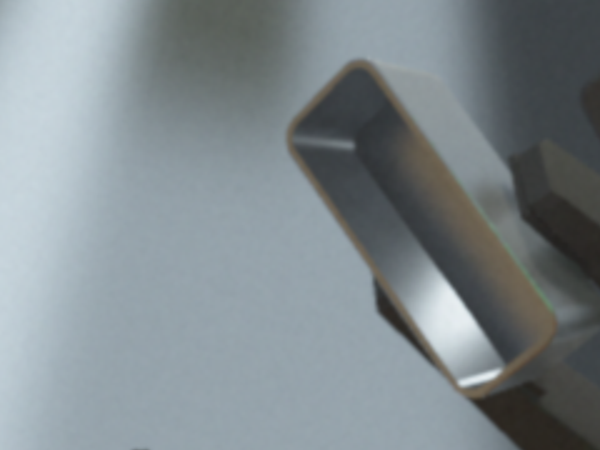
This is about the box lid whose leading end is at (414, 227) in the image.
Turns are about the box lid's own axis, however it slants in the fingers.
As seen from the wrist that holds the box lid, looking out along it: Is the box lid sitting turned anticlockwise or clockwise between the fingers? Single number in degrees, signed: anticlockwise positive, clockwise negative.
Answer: -9
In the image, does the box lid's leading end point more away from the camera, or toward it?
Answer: Toward
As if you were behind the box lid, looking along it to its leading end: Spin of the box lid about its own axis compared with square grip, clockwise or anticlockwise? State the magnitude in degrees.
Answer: Clockwise, 9°
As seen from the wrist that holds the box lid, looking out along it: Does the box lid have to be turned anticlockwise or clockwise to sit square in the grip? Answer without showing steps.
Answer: Anticlockwise
